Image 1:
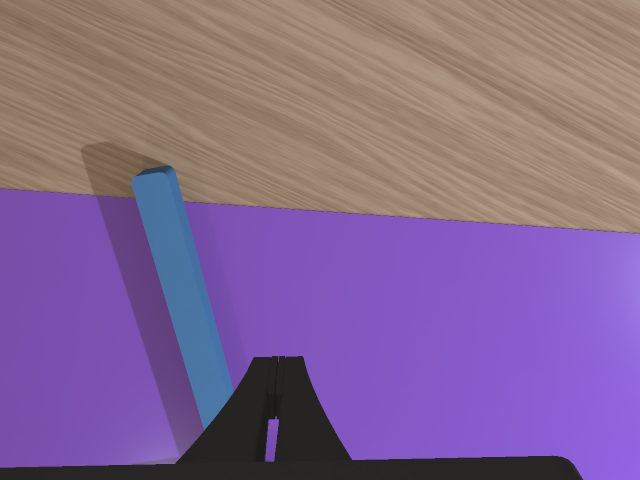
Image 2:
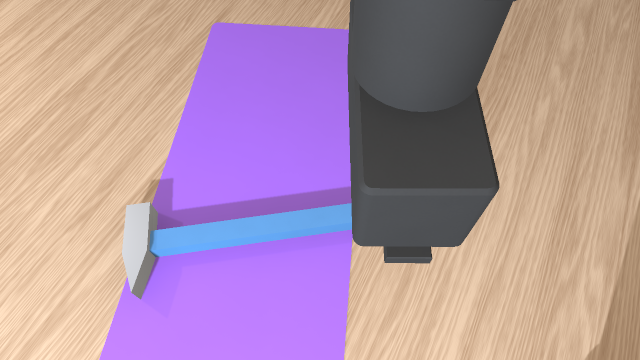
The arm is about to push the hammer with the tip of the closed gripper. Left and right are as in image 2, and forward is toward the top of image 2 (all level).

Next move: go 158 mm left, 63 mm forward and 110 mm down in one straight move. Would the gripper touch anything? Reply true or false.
false
